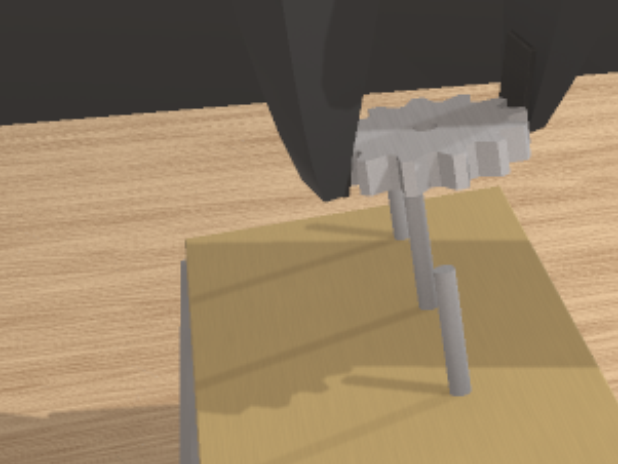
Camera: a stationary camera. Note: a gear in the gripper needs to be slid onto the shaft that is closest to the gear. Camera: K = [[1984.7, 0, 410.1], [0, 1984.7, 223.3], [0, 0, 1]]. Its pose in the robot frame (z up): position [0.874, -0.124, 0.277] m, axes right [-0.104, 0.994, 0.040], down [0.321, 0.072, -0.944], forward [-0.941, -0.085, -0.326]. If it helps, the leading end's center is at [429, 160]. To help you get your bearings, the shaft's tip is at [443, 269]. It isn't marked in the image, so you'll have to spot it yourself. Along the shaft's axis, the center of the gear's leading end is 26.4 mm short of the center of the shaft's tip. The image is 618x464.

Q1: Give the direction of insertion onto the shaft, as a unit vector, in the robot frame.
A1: [-0.04, 0.17, -0.98]

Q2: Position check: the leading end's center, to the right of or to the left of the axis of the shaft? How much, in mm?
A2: right, 0.1 mm

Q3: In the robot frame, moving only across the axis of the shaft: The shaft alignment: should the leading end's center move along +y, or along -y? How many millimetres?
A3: -y, 0.1 mm

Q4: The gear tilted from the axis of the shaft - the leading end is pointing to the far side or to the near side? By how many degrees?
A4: 0 degrees

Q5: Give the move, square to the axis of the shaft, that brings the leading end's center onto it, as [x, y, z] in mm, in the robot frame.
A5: [0.1, -0.1, 0.0]

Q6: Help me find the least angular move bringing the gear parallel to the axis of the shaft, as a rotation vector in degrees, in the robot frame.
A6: [0, 0, 0]

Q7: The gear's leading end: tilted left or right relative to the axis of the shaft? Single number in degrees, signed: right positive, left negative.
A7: 0

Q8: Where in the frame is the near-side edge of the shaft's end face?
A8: [444, 273]

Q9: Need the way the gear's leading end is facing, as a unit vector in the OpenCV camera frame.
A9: [0.13, 0.93, 0.34]

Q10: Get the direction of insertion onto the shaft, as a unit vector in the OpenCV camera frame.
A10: [0.13, 0.93, 0.34]

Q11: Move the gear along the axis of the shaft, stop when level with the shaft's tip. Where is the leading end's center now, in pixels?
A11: [444, 269]
